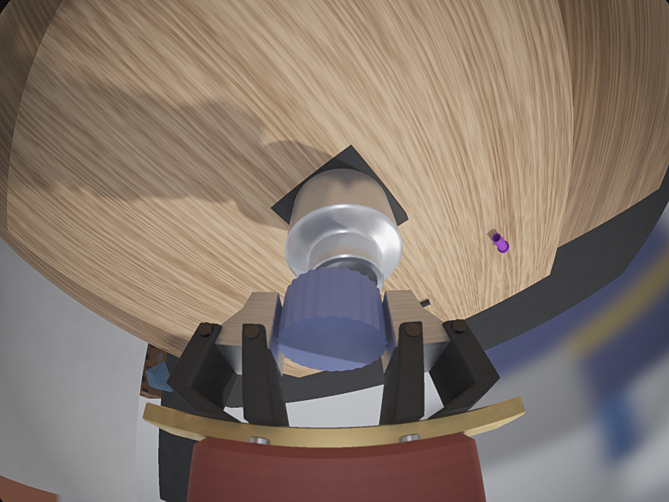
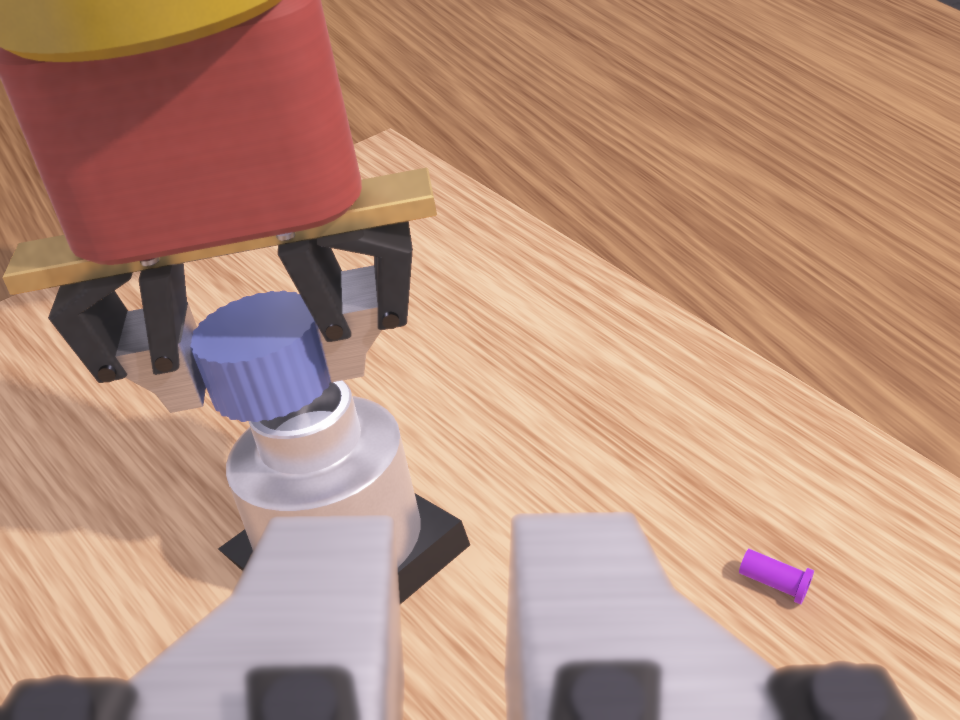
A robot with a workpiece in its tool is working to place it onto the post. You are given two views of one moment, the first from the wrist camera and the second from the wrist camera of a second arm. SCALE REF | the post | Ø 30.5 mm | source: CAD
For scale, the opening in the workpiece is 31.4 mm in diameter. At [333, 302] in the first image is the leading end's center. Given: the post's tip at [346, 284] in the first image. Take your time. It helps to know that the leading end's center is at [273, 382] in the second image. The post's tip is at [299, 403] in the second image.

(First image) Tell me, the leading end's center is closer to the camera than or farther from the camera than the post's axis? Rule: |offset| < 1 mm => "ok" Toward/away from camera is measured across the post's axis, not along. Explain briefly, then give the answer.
The first image: leading end at [333, 302], post at [346, 284]
The second image: leading end at [273, 382], post at [299, 403]
Let g be the gap along the axis, d the offset away from the first image's camera, and s the offset to the right in the first image
s ≈ -5.2 mm
In the first image it looks 6.2 mm out along the axis: 0.74 g + 0.67 d + 0.02 s = 6.2
In the second image it looks 7.6 mm out along the axis: 0.82 g - 0.57 d - 0.08 s = 7.6
Solving: g = 8.7 mm, d = -0.2 mm
Answer: ok
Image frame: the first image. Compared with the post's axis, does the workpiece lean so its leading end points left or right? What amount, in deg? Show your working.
Leading end at [333, 302]
10 mm back along its center line: [332, 324]
If it were straight, that would be at [333, 324]
The difference has a component of 1.0 px left
At about 2.91 px/mm, that's 1.0 / 2.91 = 0.3 mm
Its tail end leans asin(0.3 / 10) = 2° that way, so its leading end points right
Answer: 2 deg right
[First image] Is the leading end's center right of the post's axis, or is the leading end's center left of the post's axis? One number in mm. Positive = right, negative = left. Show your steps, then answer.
Leading end at [333, 302], post at [346, 284]
Gap along the axis ≈ 8.6 mm
Pushed straight on, it lands at [332, 285]
Its miss has a component of 13.4 px left
Scale that way ≈ 2.55 px/mm
Offset = 13.4 / 2.55 = 5.3 mm
Answer: -5.3
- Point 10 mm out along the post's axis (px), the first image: [347, 304]
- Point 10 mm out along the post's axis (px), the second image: [290, 375]
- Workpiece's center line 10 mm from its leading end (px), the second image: [263, 354]
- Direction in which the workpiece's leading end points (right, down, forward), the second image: [0.18, 0.81, 0.55]
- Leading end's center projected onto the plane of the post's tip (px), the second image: [281, 406]
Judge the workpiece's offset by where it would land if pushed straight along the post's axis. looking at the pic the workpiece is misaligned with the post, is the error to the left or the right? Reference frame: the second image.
to the left
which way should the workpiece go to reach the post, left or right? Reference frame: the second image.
right
